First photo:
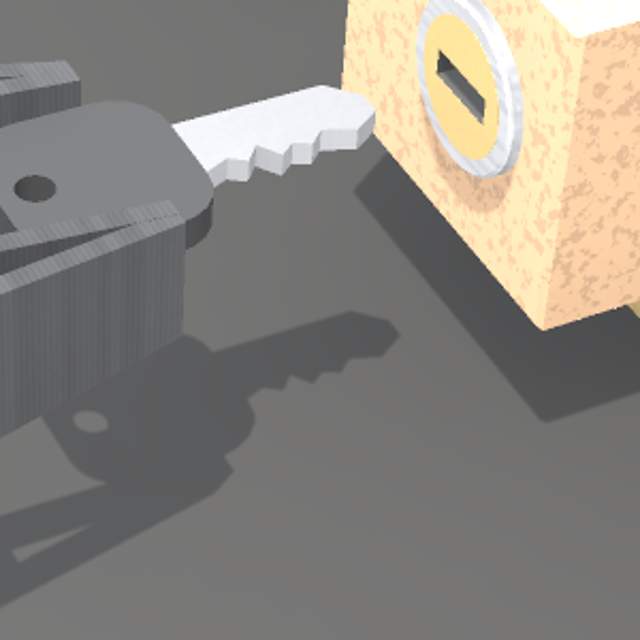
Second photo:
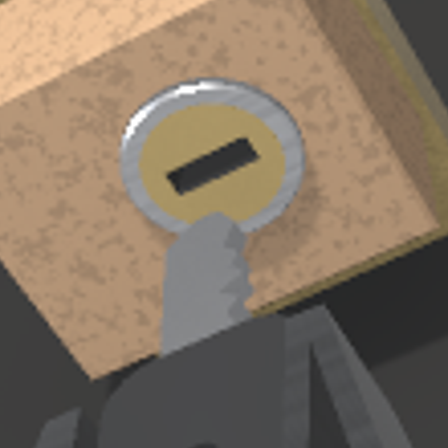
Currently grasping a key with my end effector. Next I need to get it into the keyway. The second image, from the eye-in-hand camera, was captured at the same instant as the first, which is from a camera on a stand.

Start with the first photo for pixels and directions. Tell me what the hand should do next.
It's lined up and straight, so push it straight in.

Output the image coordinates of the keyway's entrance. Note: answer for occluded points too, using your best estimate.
(460, 87)

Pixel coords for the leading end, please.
(368, 113)

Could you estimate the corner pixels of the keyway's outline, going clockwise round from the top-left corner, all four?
(439, 47), (486, 100), (483, 126), (436, 73)

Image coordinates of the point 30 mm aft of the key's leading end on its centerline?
(88, 189)

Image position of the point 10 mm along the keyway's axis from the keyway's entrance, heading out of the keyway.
(372, 111)

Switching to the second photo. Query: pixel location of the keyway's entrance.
(212, 166)

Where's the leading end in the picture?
(212, 225)

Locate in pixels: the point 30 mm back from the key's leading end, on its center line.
(208, 431)

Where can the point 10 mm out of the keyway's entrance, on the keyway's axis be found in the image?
(211, 222)

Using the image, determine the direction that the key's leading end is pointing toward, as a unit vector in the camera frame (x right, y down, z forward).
[0.05, -0.53, 0.85]

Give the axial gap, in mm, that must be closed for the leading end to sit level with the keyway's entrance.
10.4 mm

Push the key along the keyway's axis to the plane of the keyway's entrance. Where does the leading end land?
(212, 167)

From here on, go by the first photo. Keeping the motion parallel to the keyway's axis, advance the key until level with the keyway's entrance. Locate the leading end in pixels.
(460, 87)
